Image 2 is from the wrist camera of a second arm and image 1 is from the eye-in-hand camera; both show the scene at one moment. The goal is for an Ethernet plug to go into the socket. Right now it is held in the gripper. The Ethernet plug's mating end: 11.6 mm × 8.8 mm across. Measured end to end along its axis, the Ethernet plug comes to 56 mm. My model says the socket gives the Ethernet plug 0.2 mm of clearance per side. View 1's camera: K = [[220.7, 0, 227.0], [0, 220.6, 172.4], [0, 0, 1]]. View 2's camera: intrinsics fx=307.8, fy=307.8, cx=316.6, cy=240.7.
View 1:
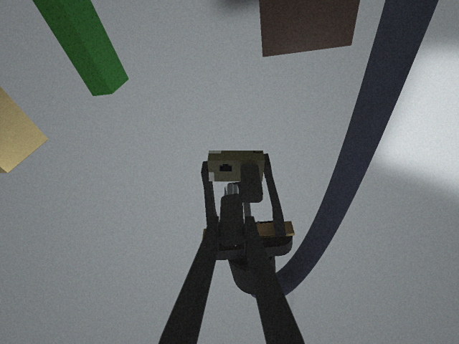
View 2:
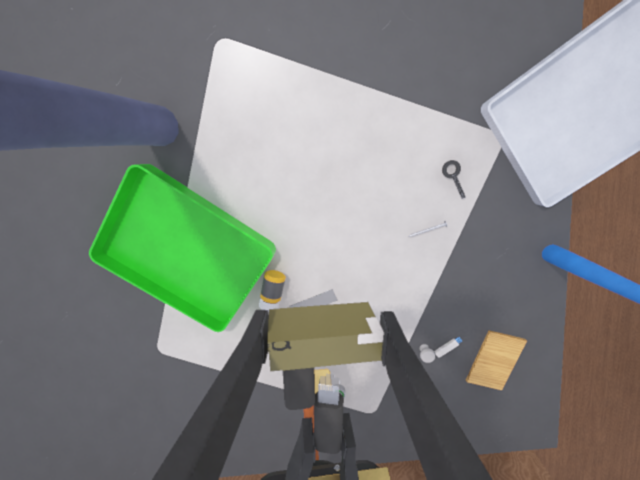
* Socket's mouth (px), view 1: (225, 168)
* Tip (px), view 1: (231, 187)
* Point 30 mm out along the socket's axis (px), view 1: (224, 189)
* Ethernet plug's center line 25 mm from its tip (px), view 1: (231, 207)
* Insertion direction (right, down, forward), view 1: [0.02, -0.63, 0.78]
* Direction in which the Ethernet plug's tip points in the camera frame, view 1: [0.01, -0.61, 0.79]
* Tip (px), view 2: (329, 380)
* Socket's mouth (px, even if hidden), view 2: (340, 341)
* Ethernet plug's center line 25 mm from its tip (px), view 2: (328, 410)
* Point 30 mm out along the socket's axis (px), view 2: (339, 381)
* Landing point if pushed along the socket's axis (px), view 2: (329, 342)
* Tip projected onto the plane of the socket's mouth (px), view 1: (231, 168)

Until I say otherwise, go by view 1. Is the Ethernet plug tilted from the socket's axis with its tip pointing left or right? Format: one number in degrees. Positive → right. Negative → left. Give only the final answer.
-0.1

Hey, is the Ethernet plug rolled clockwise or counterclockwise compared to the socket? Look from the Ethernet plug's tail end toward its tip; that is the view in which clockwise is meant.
Counterclockwise

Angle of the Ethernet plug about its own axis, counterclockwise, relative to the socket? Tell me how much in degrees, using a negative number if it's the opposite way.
15.6

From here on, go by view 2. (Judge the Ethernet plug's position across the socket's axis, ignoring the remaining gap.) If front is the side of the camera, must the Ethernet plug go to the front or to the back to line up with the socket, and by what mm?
To the back, 1.4 mm.

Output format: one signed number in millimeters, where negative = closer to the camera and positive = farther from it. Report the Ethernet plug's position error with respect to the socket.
-1.4

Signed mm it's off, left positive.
5.9 mm

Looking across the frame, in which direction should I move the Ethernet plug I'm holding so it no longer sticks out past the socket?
To the right.
